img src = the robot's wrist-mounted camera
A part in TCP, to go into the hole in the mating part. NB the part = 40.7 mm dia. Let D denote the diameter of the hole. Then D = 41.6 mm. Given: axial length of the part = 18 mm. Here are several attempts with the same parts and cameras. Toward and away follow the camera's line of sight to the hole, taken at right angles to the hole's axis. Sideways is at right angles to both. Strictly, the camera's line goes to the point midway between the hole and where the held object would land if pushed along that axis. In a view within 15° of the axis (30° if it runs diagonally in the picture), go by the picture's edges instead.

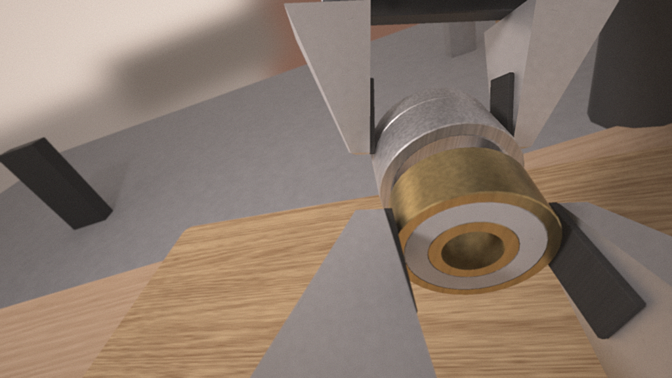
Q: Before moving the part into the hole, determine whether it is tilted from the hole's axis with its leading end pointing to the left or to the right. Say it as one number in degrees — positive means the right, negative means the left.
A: 5
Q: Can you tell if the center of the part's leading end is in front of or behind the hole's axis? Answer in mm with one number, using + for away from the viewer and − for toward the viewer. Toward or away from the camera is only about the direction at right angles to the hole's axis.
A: -10
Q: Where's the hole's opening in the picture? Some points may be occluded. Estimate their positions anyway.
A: x=449, y=186
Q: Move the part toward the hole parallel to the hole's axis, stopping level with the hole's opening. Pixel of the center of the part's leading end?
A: x=438, y=167
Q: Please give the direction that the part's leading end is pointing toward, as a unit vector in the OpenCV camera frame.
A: [0.09, -0.63, 0.77]

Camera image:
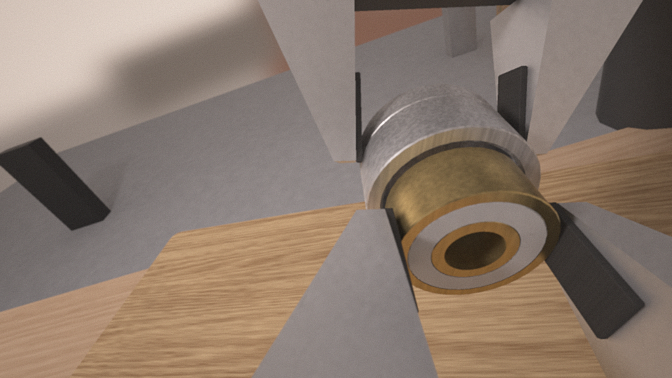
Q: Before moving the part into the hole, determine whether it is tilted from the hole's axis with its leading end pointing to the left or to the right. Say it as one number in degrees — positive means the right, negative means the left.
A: 0
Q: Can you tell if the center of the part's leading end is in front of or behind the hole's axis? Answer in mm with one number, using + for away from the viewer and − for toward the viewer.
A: 0
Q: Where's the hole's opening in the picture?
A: x=450, y=201
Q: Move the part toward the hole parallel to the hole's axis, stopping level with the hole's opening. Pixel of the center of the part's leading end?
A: x=450, y=201
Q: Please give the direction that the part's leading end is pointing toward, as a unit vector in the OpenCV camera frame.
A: [-0.01, -0.62, 0.78]

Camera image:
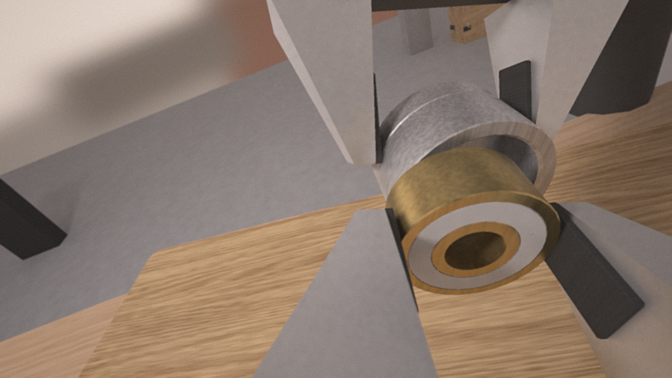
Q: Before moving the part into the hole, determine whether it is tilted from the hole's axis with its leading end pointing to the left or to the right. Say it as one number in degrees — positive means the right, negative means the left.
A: 6
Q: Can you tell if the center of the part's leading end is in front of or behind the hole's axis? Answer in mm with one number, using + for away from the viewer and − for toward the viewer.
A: -6
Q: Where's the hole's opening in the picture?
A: x=473, y=195
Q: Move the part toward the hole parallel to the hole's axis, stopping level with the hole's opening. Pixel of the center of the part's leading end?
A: x=447, y=197
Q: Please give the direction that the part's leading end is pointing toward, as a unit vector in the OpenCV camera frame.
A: [-0.01, -0.62, 0.78]

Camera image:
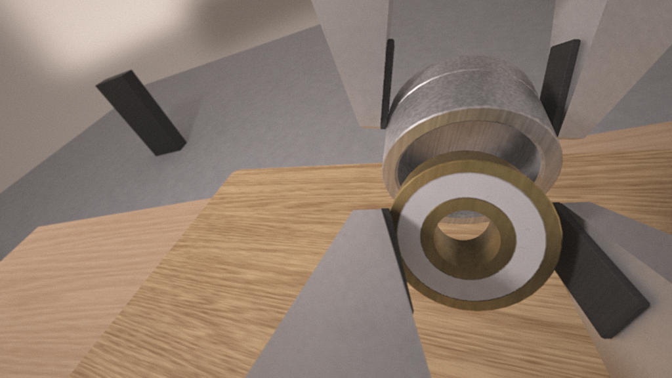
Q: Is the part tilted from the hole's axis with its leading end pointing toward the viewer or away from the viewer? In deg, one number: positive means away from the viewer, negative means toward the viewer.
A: 34
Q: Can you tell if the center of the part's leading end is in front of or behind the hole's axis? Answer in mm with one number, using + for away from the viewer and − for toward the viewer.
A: 5
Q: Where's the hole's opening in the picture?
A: x=464, y=176
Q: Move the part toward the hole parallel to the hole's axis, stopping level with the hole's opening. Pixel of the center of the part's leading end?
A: x=459, y=188
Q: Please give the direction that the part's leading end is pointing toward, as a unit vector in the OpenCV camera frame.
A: [0.34, -0.23, 0.91]
